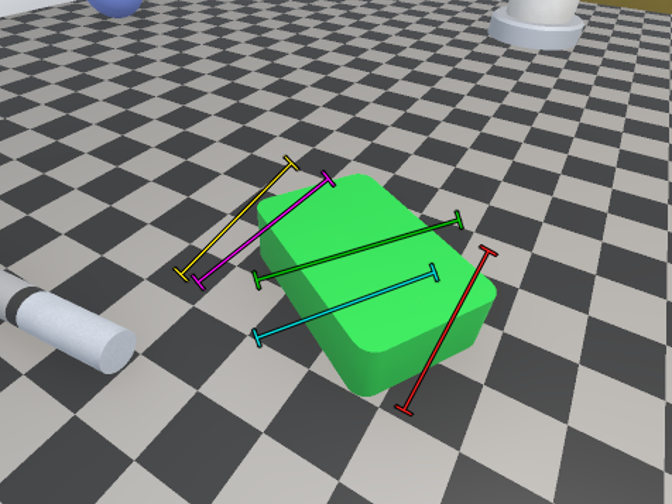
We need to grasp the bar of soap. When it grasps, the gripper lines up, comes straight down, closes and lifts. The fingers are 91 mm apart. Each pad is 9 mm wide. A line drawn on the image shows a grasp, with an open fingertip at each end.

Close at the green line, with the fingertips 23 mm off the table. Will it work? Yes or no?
Yes
